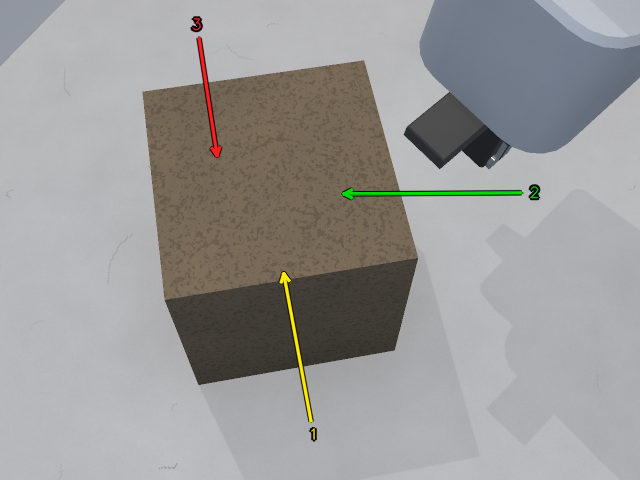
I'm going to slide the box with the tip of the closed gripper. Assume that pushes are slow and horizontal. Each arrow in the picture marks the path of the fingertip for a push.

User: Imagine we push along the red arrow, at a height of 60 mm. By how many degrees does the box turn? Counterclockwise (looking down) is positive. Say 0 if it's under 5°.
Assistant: 26
